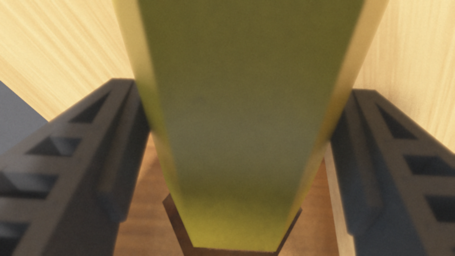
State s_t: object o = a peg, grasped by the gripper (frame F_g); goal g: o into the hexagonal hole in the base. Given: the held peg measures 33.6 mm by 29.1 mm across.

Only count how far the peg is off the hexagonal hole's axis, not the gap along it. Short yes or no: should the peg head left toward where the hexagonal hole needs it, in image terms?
Yes
